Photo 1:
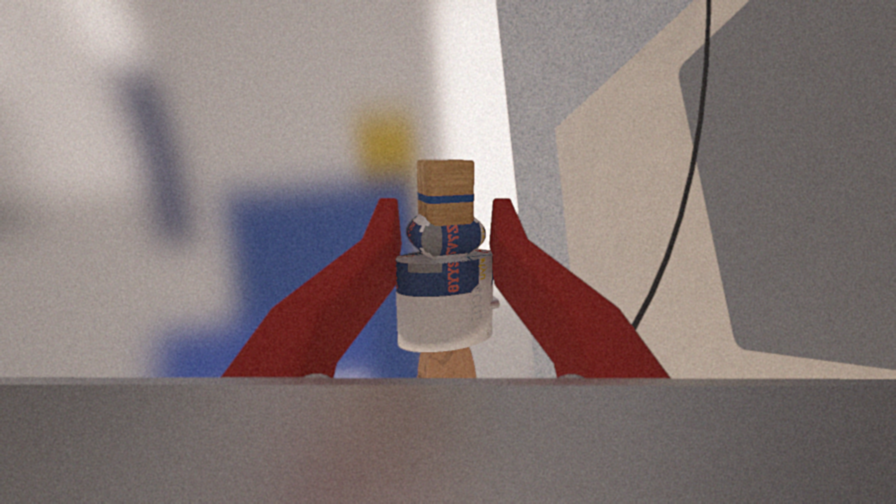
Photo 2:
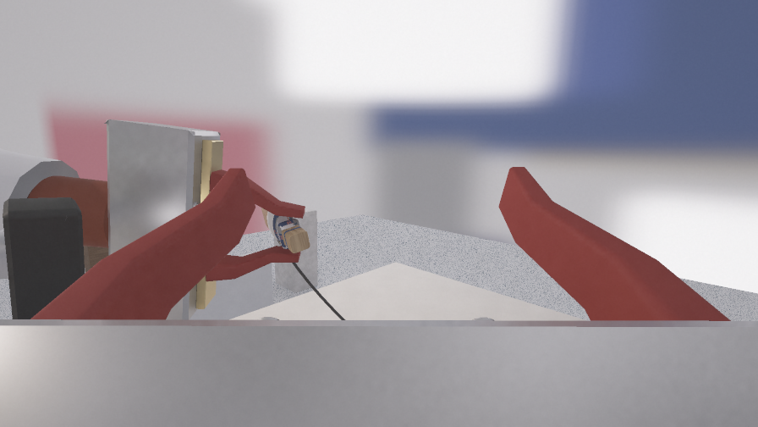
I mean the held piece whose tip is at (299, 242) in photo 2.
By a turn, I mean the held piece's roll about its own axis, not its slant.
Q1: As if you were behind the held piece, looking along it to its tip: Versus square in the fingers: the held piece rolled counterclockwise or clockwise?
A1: Clockwise
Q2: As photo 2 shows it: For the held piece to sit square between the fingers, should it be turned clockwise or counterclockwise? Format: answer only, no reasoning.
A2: Clockwise
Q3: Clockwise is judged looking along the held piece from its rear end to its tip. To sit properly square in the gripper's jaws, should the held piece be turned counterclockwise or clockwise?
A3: Counterclockwise
